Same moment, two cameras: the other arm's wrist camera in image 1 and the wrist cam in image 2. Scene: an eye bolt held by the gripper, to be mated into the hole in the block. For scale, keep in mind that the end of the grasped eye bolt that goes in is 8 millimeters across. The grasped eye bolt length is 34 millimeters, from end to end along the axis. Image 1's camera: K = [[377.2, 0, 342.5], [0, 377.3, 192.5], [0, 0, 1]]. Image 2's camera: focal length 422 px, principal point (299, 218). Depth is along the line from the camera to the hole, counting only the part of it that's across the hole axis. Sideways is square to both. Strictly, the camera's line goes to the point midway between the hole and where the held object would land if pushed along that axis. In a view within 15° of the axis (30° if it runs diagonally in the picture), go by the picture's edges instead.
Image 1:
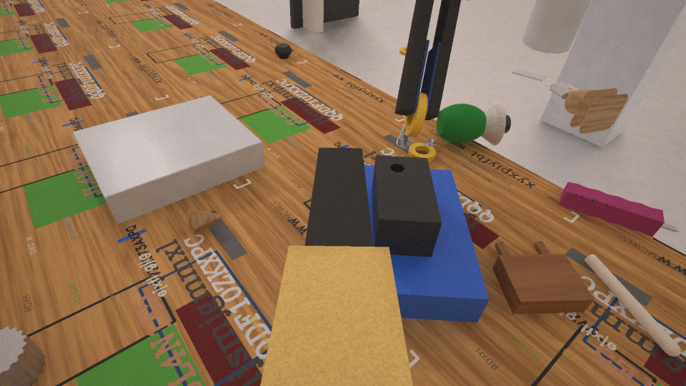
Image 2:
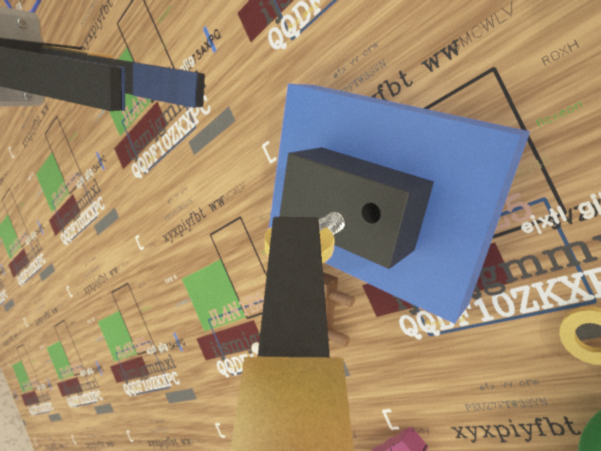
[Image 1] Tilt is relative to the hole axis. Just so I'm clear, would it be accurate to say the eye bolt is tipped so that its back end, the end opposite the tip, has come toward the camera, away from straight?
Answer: Yes

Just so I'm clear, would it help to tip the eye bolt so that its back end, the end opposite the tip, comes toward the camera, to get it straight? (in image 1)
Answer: No

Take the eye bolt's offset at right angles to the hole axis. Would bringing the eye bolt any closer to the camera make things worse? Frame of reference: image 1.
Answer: Yes

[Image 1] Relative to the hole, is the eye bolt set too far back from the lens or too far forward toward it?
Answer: Too far forward toward the lens, 4.0 mm.

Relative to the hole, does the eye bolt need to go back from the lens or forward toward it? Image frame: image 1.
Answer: Back from the lens, 4.0 mm.

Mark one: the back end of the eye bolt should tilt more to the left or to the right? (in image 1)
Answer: left

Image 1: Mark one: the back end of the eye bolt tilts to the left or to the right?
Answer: right

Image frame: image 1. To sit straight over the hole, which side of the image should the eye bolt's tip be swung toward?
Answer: Right
